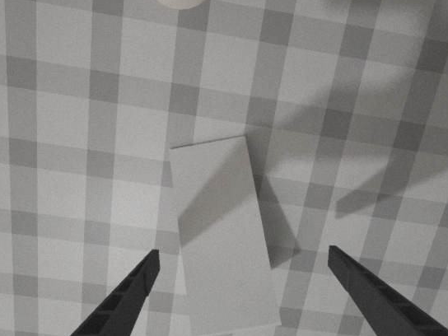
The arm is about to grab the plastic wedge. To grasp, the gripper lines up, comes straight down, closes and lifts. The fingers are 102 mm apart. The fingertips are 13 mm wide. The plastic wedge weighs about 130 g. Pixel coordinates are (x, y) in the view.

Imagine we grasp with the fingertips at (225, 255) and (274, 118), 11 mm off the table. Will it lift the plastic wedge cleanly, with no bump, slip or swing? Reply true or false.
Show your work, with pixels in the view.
Way in: a finger hits the plastic wedge at (233, 289).
Answer: false
